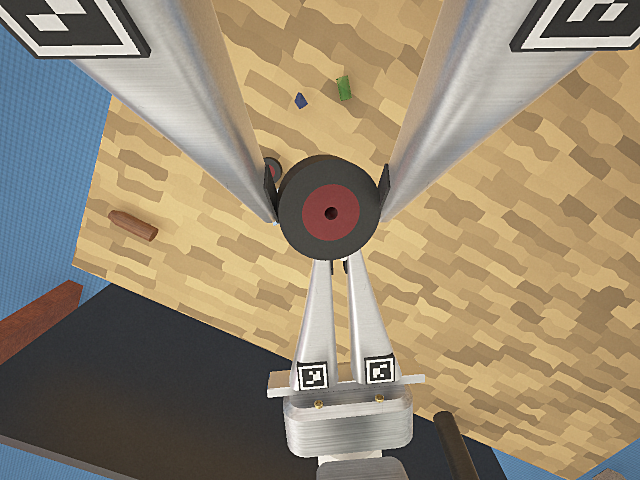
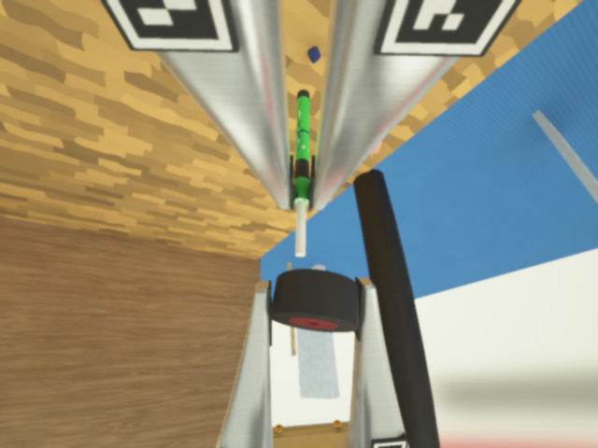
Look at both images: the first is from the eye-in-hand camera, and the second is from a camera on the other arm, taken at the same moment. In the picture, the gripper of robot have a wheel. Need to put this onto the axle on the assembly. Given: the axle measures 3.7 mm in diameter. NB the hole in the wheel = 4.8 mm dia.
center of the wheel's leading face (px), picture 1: (322, 201)
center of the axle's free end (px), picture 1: (343, 257)
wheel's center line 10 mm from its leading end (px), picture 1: (327, 207)
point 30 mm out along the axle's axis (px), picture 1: (355, 294)
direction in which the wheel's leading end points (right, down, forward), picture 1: [-0.17, -0.37, 0.91]
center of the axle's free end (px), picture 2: (300, 254)
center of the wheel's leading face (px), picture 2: (317, 283)
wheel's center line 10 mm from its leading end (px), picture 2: (314, 306)
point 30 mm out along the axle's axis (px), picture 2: (298, 345)
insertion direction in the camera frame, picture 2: [0.02, -0.87, 0.49]
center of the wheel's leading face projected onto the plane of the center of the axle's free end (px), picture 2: (317, 278)
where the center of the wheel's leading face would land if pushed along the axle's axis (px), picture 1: (322, 199)
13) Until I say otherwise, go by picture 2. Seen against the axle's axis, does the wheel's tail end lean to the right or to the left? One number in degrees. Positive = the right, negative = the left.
-6
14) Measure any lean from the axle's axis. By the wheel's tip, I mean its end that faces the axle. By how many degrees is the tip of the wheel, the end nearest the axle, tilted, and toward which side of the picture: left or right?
6° to the right
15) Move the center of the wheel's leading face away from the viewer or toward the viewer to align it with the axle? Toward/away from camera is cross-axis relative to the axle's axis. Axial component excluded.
toward
